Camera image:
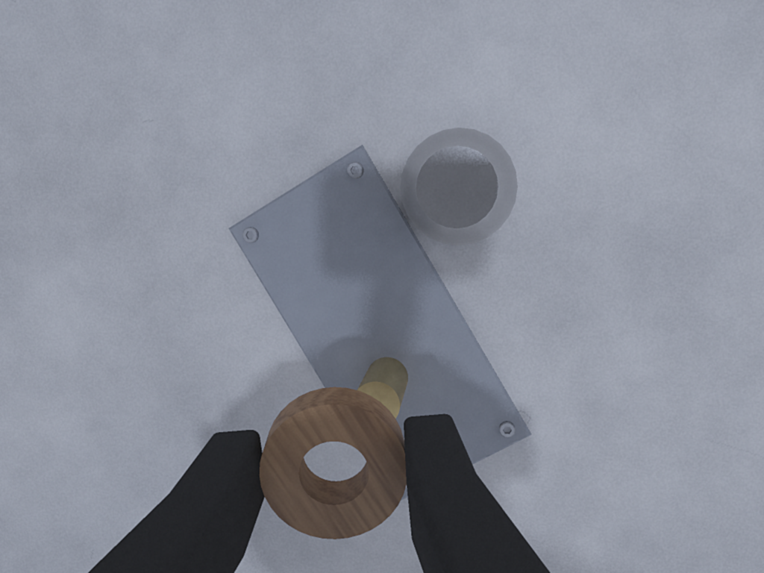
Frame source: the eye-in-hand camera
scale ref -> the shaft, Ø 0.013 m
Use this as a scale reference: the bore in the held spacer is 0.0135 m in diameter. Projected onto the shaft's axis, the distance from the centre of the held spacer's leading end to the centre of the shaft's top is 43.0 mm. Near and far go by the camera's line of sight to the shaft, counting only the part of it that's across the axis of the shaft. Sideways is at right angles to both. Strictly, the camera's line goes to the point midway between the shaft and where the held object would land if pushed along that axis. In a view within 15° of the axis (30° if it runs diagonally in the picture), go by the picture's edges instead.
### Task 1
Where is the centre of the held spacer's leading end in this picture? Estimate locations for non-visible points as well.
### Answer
x=335, y=451
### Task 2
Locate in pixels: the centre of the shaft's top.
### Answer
x=376, y=404
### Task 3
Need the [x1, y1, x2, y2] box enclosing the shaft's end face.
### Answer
[352, 381, 399, 427]
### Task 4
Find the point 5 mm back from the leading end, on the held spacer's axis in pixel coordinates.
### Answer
x=334, y=463
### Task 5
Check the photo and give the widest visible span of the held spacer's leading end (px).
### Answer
138 px
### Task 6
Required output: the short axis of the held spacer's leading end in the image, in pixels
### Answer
126 px
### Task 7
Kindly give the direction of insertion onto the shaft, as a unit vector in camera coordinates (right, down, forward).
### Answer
[0.12, -0.15, 0.98]
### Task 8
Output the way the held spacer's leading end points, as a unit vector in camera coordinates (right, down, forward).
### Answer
[-0.03, -0.23, 0.97]
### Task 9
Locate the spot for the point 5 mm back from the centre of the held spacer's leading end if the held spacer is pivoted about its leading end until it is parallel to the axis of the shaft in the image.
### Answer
x=330, y=461
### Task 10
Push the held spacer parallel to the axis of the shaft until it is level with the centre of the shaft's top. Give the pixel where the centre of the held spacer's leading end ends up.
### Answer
x=366, y=388
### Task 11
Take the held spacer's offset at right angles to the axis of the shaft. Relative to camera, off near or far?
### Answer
Near
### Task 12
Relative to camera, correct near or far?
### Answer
Far
